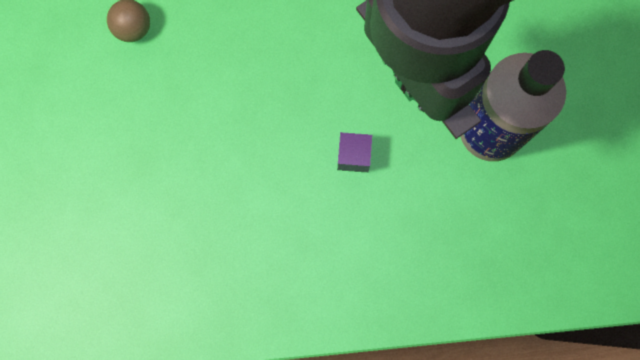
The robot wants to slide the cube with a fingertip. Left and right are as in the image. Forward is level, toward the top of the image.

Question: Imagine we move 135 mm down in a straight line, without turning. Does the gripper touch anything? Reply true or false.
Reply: false
